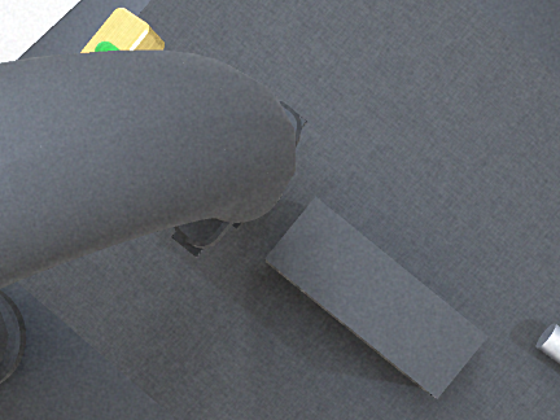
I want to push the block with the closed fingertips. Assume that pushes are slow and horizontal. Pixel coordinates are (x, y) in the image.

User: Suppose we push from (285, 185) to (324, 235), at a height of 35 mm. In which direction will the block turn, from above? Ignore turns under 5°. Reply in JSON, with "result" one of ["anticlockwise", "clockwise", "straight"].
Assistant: {"result": "straight"}
